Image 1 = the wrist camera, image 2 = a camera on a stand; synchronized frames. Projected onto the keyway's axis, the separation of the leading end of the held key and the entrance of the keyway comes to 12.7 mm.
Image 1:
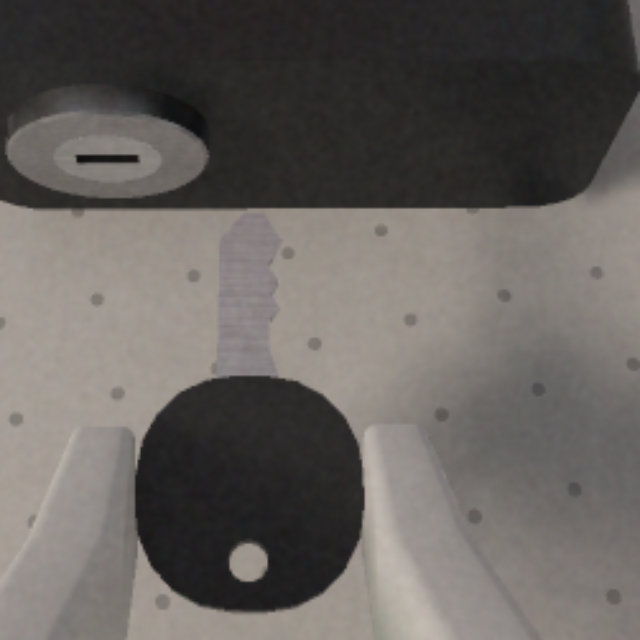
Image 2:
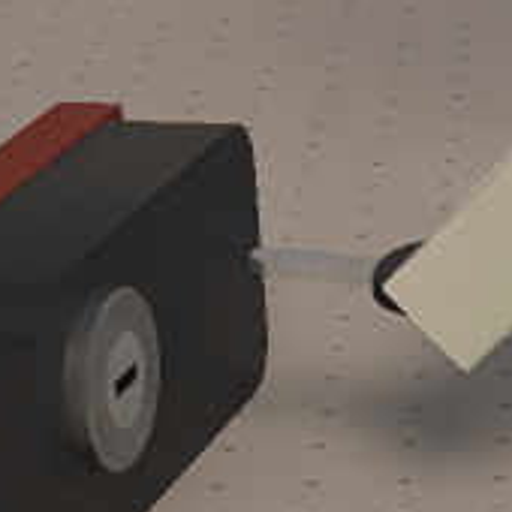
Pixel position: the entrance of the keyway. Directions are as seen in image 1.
(107, 159)
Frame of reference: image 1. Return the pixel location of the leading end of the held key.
(253, 216)
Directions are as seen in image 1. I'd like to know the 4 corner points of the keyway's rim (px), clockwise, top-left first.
(75, 155), (138, 154), (139, 162), (77, 163)
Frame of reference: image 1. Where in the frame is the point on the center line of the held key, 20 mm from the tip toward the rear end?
(251, 393)
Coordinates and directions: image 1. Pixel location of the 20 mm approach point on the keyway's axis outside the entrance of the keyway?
(100, 313)
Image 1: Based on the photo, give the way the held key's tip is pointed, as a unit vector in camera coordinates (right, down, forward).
[0.01, -0.90, 0.43]
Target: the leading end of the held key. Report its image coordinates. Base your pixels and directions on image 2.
(252, 258)
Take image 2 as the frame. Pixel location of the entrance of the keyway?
(125, 380)
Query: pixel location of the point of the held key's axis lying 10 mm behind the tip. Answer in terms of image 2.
(321, 265)
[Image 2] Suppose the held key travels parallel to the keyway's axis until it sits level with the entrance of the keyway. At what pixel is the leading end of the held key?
(166, 254)
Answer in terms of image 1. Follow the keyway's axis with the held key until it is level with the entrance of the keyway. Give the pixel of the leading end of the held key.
(253, 116)
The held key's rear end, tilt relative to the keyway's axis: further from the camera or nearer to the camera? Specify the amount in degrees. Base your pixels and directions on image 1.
further, 3 degrees
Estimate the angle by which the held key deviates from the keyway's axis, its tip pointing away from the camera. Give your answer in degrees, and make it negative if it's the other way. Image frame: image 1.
-3
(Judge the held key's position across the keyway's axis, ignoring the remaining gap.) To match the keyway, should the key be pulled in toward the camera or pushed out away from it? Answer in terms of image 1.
Pushed out
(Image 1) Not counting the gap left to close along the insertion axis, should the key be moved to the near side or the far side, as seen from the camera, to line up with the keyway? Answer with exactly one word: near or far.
far
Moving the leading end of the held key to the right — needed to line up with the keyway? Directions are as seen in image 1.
no
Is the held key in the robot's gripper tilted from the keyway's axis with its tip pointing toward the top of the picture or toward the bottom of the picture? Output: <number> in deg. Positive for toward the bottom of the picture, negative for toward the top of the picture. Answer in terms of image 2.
-3
